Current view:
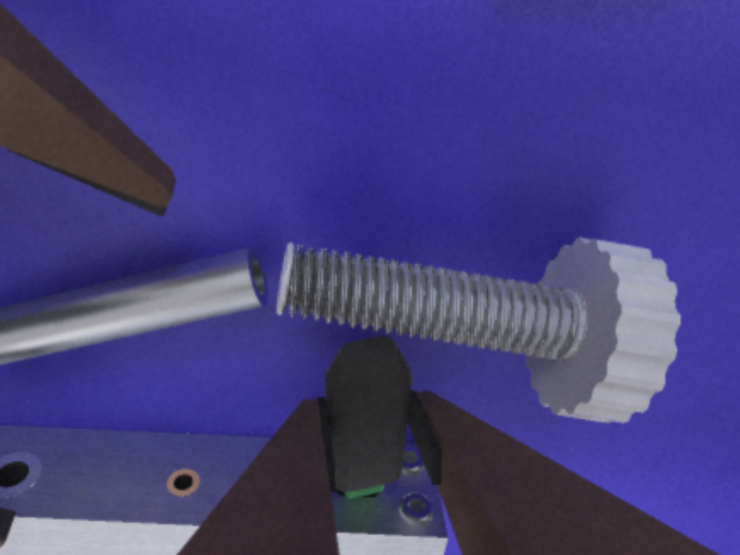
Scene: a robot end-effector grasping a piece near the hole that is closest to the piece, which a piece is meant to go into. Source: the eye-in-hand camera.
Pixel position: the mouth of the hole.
(357, 490)

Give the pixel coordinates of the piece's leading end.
(364, 490)

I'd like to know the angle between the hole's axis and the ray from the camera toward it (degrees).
38°

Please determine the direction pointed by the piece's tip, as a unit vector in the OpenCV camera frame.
[0.06, 0.77, 0.64]

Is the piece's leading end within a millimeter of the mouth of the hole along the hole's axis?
Yes

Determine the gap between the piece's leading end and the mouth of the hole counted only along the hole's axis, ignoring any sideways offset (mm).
1 mm

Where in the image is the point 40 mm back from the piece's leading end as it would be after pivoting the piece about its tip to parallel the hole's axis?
(383, 337)

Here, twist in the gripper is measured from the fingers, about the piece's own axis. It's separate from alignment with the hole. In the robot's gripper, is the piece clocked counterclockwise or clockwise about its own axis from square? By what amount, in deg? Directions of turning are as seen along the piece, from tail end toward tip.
Counterclockwise, 10°

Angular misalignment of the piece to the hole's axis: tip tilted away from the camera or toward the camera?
Away

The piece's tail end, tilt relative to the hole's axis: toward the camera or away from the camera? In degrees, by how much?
Toward, 6°

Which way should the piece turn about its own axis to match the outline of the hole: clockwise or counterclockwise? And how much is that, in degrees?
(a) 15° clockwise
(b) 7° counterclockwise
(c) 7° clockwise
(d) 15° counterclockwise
a

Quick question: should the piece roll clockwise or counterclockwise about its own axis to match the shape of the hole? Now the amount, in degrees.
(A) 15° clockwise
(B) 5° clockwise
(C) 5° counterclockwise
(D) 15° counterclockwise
A

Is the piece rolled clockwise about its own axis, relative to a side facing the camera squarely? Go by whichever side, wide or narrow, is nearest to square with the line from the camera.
No

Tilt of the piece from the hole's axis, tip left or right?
Right

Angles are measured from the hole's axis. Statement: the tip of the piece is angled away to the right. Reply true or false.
true
